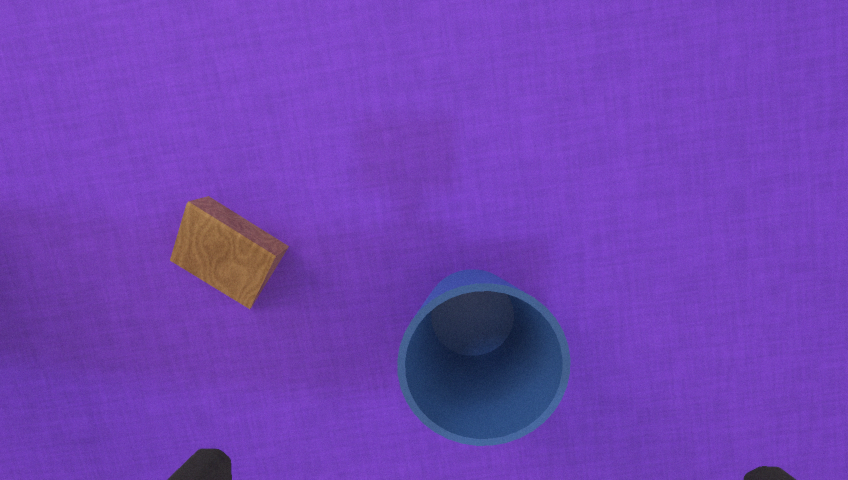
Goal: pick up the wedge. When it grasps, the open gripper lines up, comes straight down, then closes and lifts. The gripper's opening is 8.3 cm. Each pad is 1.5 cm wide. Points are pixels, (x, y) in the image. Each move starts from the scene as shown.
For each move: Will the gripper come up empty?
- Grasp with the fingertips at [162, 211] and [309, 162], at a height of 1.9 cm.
Yes.
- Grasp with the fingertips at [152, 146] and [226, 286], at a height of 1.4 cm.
Yes.
